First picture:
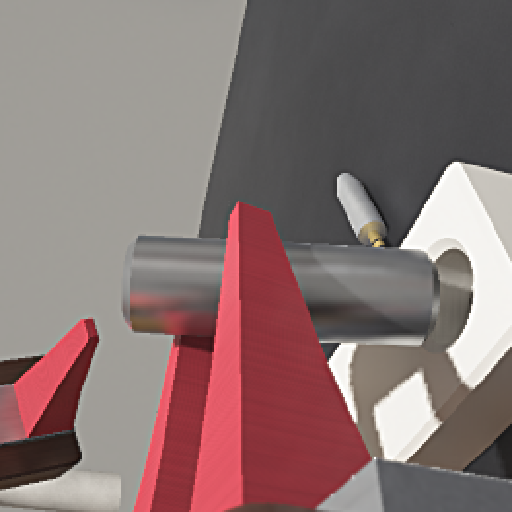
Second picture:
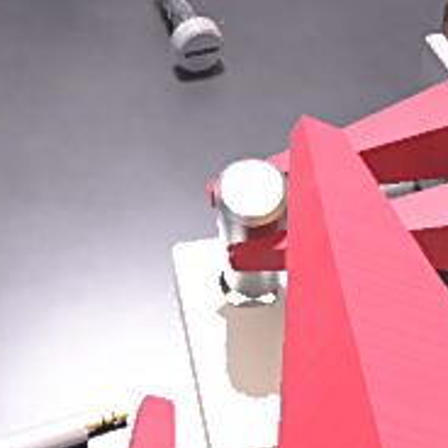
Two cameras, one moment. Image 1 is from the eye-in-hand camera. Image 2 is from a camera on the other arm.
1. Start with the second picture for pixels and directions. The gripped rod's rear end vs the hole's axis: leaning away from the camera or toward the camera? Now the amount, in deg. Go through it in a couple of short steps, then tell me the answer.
Tip at [254, 272]
50 mm back along its center line: [252, 207]
If it were straight, that would be at [265, 168]
The difference has a component of 35.5 px toward the camera
At about 2.69 px/mm, that's 35.5 / 2.69 = 13.2 mm
Its rear end leans asin(13.2 / 50) = 15° that way, so its tip points away from the camera
Answer: toward, 15°

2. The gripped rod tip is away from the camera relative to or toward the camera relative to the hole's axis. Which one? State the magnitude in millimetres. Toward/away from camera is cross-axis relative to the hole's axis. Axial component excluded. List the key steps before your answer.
The second picture: tip at [254, 272], hole at [249, 278]
The first picture: tip at [428, 298], hole at [440, 295]
Let g be the gap along the axis, d the offset away from the second picture's camera, and s the offset to the right in the second picture
s ≈ 1.2 mm
In the second picture it looks 2.3 mm out along the axis: 0.58 g + 0.82 d = 2.3
In the first picture it looks 2.4 mm out along the axis: 0.84 g - 0.47 d - 0.26 s = 2.4
Solving: g = 3.4 mm, d = 0.4 mm
Answer: away, 0.4 mm

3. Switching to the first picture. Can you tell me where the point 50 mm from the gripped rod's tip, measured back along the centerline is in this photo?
[186, 286]

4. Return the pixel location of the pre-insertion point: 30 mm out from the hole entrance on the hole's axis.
[310, 278]

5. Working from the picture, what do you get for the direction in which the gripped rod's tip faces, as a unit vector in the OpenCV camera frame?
[1.00, 0.05, -0.01]

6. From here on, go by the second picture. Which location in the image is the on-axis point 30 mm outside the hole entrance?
[255, 222]

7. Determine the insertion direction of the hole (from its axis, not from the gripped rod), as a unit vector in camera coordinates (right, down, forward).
[-0.03, 0.59, 0.81]

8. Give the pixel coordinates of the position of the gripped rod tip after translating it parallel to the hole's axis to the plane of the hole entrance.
[253, 278]

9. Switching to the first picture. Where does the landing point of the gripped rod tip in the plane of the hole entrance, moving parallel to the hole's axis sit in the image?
[442, 299]
